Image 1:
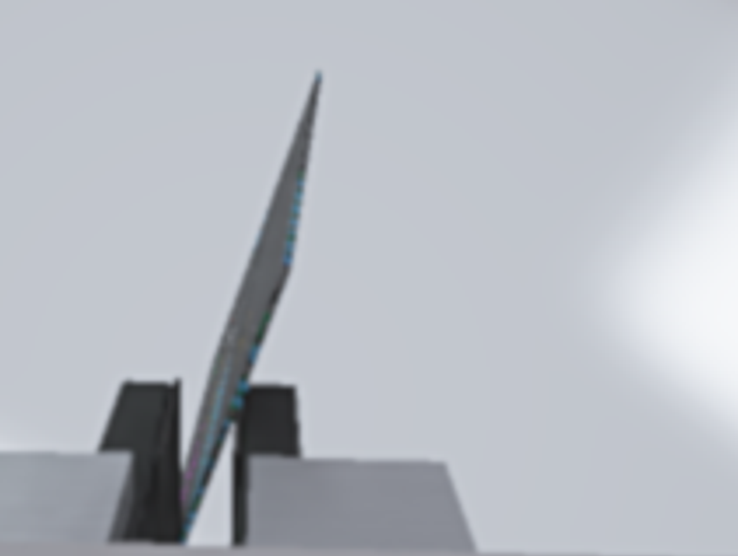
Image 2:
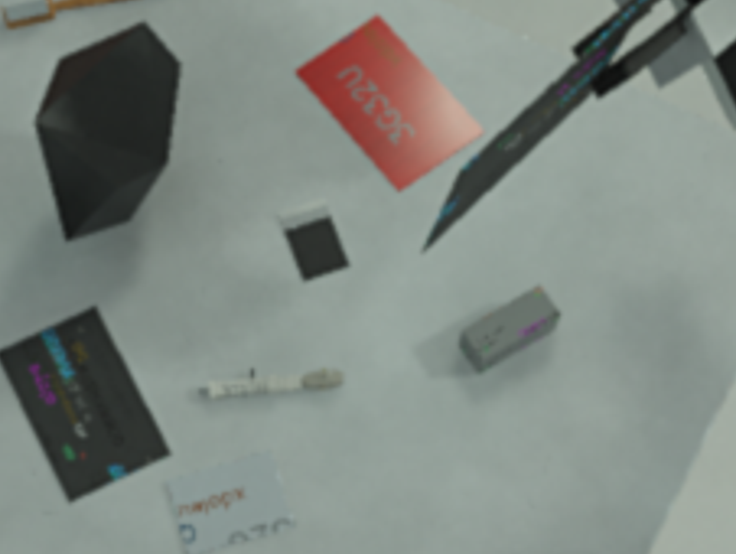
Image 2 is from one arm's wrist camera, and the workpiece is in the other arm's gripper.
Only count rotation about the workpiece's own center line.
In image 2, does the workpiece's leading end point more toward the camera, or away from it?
Toward
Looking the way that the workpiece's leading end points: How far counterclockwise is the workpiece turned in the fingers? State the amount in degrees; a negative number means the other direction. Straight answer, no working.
-18
